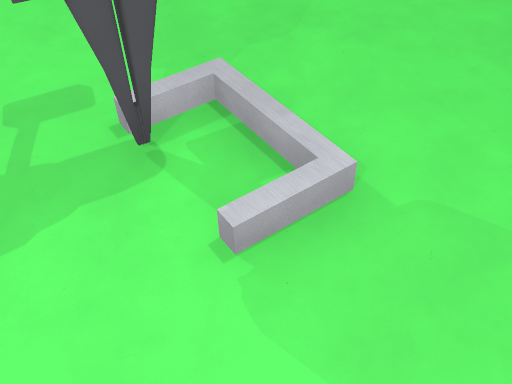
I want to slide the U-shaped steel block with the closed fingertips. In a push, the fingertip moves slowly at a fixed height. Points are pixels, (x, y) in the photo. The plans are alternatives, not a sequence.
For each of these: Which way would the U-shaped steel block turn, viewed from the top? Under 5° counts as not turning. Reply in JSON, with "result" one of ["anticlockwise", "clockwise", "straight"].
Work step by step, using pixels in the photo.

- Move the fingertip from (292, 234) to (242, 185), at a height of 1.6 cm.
Center of mass: (244, 132)
Looking along the push, its line passes 3.5 cm left of the center of mass.
Pushing on the left turns it clockwise.
Answer: {"result": "clockwise"}

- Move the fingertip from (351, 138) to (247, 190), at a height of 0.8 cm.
Center of mass: (244, 132)
Looking along the push, its line passes 4.8 cm left of the center of mass.
Pushing on the left turns it clockwise.
Answer: {"result": "clockwise"}

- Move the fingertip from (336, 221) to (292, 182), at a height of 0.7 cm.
Center of mass: (244, 132)
Looking along the push, its line passes 0.2 cm left of the center of mass.
That leaves almost no lever to turn it.
Answer: {"result": "straight"}
